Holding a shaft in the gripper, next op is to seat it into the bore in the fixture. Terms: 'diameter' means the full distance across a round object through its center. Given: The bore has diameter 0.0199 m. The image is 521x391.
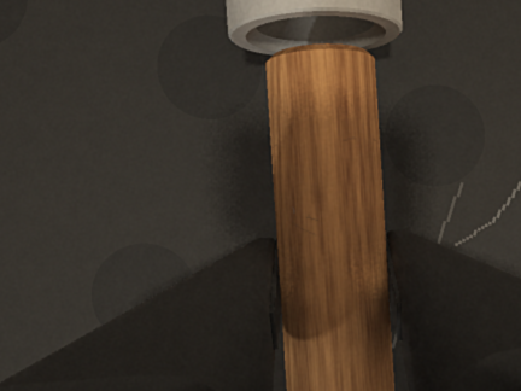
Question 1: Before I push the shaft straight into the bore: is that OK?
Yes. It's lined up and straight, so slide it straight in.
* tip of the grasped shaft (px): x=320, y=56
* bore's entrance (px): x=316, y=36
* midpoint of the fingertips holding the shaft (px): x=332, y=250
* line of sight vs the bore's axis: 75 degrees
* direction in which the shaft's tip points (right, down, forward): [-0.06, -1.00, -0.03]
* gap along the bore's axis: 3.3 mm
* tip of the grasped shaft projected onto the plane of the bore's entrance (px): x=319, y=36
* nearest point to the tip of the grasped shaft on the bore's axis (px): x=317, y=56
